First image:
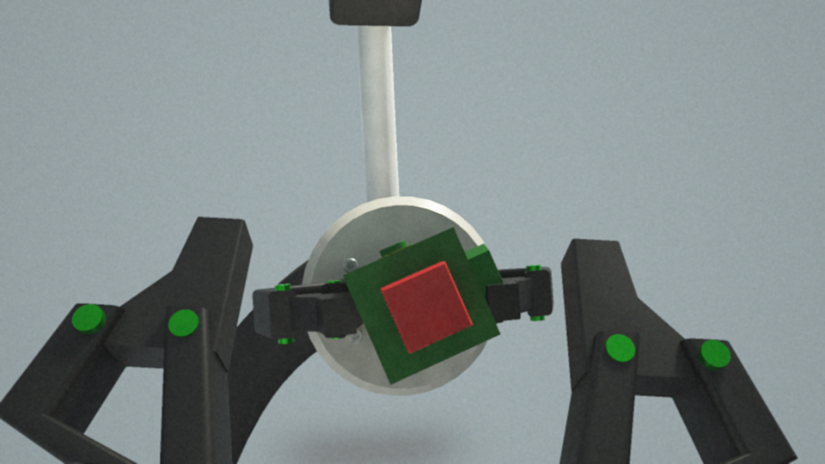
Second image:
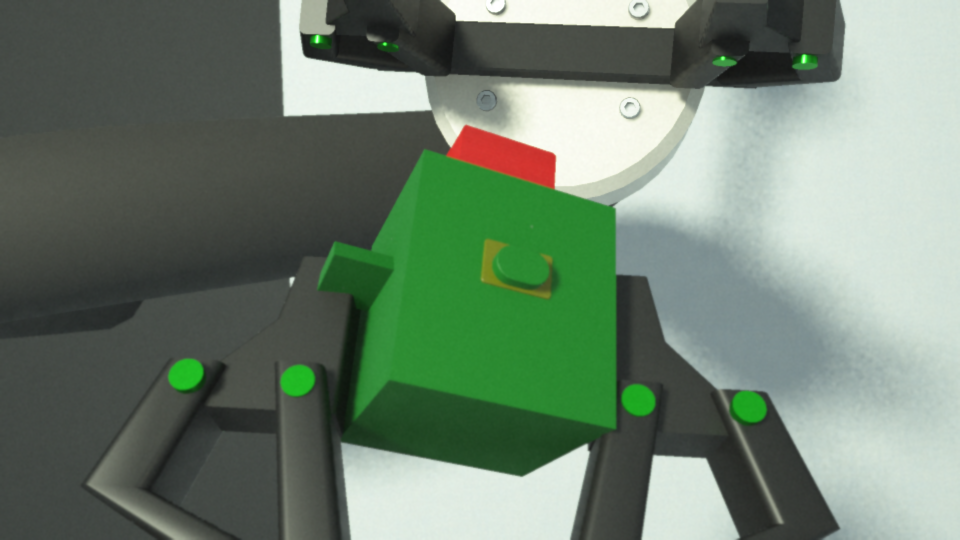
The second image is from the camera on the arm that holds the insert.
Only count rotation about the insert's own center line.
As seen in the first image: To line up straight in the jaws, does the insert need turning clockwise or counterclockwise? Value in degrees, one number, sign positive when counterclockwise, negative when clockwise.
-19

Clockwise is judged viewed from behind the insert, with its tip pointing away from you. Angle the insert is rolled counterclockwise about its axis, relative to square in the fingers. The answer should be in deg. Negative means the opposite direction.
-19

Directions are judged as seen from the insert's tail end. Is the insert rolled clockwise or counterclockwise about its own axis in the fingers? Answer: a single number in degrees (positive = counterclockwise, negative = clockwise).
-19

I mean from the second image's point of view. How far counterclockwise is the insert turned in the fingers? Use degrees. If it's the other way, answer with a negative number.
-19
